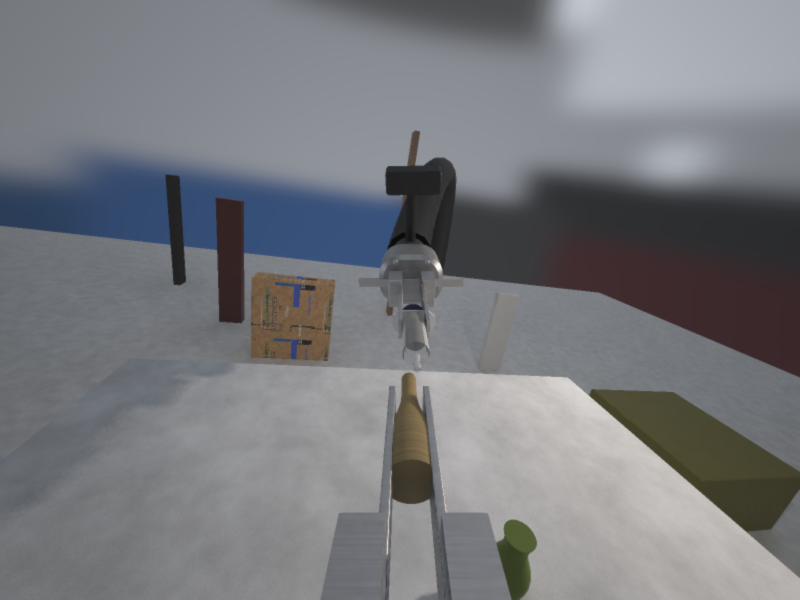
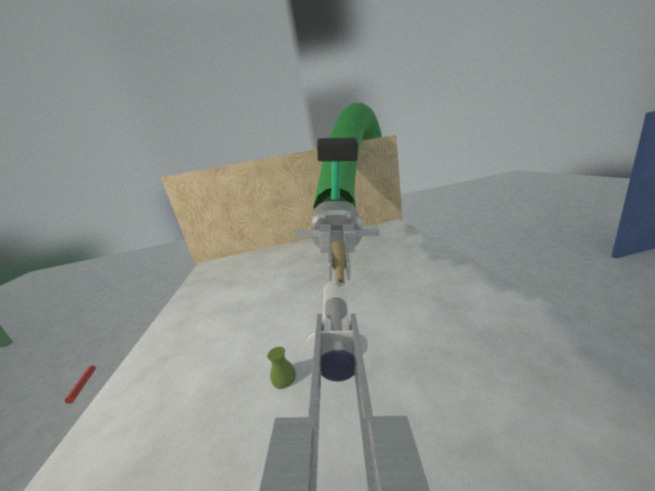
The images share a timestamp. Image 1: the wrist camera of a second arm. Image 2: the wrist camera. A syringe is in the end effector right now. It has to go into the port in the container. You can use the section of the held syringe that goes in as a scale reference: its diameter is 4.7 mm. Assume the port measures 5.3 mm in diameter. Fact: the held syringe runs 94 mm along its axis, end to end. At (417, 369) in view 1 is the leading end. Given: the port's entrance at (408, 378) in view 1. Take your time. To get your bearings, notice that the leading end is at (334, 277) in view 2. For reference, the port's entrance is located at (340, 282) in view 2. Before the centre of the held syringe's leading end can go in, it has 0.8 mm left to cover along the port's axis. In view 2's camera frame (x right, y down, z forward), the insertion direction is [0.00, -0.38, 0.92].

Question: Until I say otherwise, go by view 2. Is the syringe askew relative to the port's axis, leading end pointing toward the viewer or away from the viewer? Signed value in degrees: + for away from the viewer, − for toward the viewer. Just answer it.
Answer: 0
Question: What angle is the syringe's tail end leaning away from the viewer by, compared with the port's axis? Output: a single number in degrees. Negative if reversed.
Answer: 0
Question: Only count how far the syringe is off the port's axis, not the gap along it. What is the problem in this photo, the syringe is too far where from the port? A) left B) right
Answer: A
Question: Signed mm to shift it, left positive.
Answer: -4.7 mm
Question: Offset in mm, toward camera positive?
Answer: 5.9 mm
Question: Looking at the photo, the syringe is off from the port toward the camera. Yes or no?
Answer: Yes
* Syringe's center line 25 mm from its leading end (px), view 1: (415, 350)
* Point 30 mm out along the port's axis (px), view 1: (408, 355)
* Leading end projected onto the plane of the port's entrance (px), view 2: (334, 277)
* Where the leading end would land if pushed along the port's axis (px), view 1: (417, 370)
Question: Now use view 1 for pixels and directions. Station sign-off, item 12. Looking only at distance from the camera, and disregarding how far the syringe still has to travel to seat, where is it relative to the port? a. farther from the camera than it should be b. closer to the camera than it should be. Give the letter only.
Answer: b
